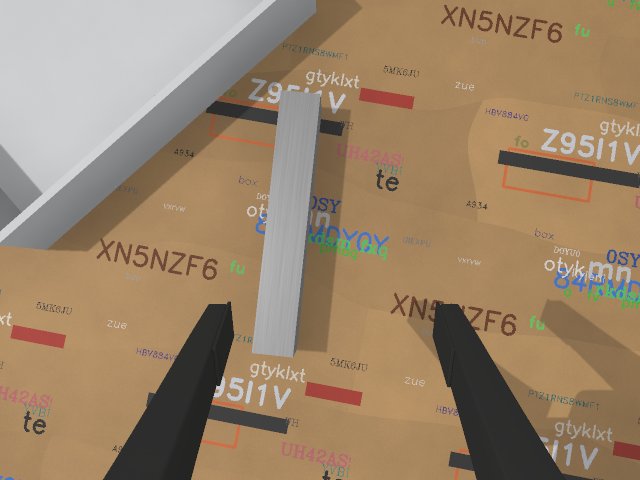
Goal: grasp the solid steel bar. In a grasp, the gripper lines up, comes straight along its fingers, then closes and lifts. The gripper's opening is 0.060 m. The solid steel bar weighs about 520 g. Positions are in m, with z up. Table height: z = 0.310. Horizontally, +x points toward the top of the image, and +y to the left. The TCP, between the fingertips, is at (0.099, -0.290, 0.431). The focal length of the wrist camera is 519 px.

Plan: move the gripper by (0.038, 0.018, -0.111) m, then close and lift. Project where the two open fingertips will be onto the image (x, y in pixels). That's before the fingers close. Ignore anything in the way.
(239, 228) and (355, 227)

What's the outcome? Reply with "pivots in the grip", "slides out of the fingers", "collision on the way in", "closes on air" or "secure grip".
secure grip

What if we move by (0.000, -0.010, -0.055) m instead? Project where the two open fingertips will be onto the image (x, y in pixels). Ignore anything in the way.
(283, 308) and (432, 308)

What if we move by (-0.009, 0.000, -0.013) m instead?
(240, 345) and (426, 345)
